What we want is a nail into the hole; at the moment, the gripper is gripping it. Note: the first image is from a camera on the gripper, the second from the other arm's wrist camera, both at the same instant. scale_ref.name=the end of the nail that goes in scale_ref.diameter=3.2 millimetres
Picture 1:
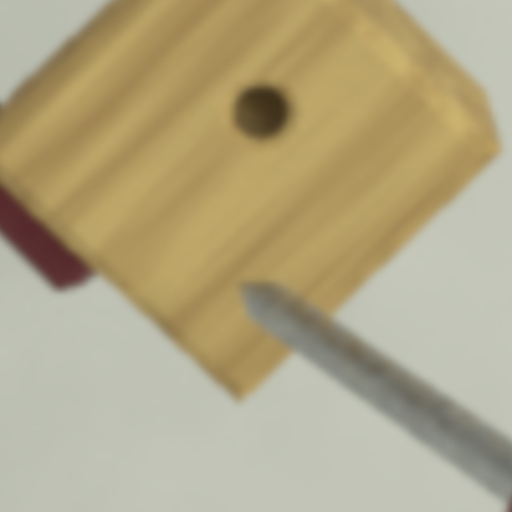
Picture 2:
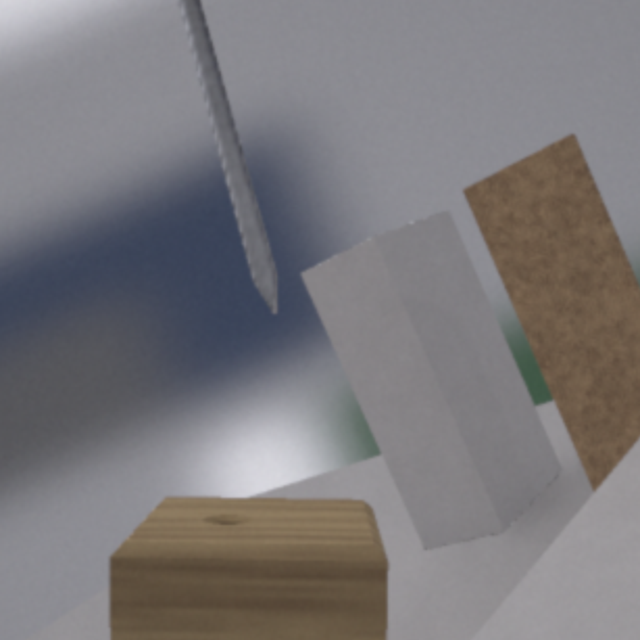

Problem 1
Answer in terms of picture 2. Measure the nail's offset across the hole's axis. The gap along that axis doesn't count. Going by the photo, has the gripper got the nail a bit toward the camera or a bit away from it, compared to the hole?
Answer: A bit away from the camera, 4.6 mm.
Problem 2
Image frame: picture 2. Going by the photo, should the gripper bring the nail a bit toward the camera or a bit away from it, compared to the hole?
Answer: A bit toward the camera, 4.6 mm.
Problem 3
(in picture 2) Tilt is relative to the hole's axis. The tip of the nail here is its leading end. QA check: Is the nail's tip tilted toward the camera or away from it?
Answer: The tip is tilted 20° toward the camera.
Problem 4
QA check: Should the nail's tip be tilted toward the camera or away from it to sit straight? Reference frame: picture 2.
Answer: The tip should be tilted 20° away from the camera.
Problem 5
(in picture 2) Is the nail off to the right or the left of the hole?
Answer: It's off to the right.
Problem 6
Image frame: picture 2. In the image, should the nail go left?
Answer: Yes
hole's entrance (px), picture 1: (260, 113)
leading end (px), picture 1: (241, 284)
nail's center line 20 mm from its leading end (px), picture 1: (356, 365)
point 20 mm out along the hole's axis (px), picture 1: (250, 167)
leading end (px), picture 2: (274, 312)
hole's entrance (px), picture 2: (228, 519)
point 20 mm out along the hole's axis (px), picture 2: (229, 359)
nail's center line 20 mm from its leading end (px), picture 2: (237, 176)
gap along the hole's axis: 25.9 mm
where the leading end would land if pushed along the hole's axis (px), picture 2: (273, 512)
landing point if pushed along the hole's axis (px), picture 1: (255, 199)
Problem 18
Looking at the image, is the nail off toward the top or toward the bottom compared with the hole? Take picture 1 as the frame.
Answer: It's off toward the bottom of the image.
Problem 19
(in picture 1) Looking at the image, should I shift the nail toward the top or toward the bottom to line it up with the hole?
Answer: Shift it toward the top of the image.
